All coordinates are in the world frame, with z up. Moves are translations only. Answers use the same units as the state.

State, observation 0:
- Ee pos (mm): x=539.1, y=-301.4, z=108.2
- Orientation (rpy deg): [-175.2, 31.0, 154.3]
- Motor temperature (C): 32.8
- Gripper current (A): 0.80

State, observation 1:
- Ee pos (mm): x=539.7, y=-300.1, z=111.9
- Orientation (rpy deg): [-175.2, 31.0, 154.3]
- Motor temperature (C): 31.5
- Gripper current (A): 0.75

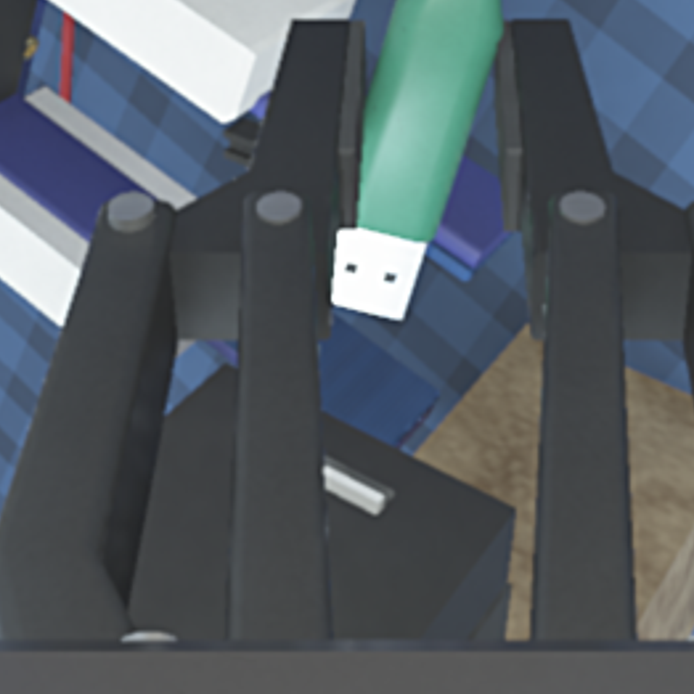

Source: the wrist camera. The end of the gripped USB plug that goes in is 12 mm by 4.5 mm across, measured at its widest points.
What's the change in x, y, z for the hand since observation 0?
x=0.6, y=1.3, z=3.7
